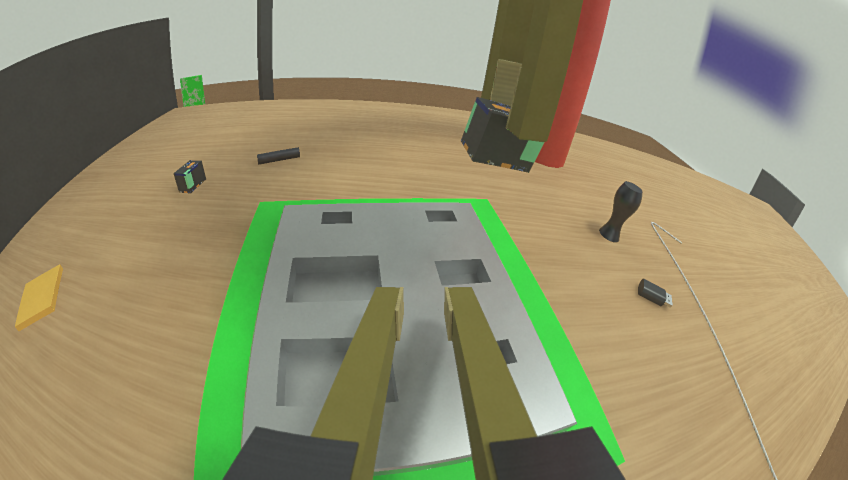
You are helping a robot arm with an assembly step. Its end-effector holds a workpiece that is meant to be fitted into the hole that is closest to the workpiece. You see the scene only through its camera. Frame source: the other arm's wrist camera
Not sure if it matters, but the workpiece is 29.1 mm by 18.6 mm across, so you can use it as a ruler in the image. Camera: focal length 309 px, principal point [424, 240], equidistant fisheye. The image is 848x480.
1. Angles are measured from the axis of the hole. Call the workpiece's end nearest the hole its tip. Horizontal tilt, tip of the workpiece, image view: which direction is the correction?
Right

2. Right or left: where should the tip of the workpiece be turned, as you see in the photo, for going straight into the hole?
right

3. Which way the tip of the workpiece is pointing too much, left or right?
It points too much to the left.
